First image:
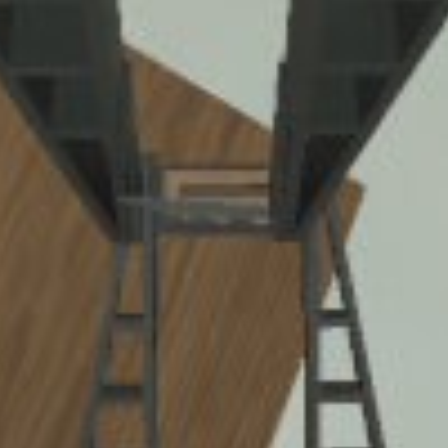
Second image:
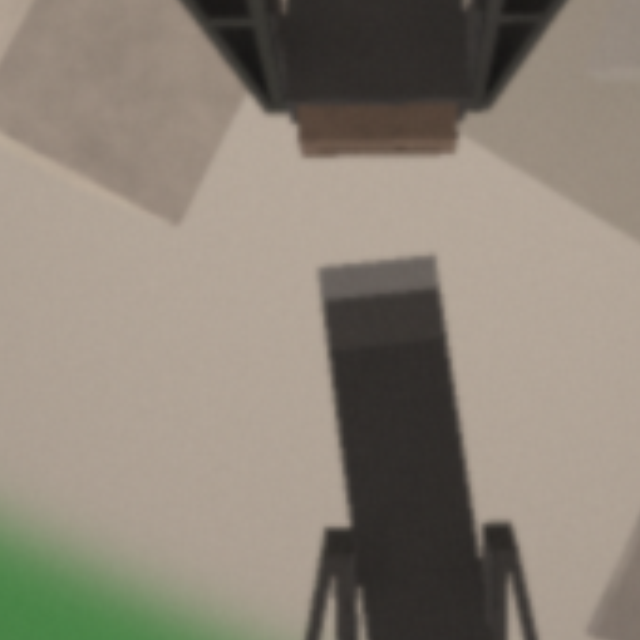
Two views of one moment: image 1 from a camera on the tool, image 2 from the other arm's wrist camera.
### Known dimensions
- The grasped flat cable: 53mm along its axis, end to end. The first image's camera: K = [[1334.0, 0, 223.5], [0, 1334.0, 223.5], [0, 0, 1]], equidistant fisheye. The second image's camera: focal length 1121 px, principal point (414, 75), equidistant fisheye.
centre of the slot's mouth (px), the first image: (230, 190)
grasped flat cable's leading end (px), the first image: (236, 219)
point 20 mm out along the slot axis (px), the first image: (233, 173)
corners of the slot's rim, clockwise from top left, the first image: (180, 185), (281, 184), (281, 195), (180, 196)
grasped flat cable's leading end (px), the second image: (376, 261)
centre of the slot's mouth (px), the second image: (378, 150)
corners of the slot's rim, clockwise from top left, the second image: (318, 149), (438, 147), (438, 151), (318, 153)
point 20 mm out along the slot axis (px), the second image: (381, 308)
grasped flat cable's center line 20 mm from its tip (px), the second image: (399, 429)
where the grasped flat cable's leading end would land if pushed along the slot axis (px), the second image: (374, 138)
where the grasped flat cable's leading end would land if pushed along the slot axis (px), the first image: (234, 228)

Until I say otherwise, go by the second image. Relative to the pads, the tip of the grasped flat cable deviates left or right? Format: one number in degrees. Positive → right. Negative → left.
-6

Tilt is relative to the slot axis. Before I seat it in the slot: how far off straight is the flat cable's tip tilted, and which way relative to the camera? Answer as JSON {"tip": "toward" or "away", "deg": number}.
{"tip": "away", "deg": 3}

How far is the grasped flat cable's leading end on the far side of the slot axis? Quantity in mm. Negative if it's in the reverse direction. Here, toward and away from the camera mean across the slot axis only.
-5.7

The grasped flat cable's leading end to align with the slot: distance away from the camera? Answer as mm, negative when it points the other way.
5.7

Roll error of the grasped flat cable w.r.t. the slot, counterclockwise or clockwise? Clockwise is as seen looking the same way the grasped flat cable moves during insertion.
clockwise

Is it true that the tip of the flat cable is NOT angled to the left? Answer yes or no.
no

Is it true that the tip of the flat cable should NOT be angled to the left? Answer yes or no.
yes

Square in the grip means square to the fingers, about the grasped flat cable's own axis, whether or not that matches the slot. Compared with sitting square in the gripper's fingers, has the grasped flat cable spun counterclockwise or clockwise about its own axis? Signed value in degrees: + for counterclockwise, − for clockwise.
-4

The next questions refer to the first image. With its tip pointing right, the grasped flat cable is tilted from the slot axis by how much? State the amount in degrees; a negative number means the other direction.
6
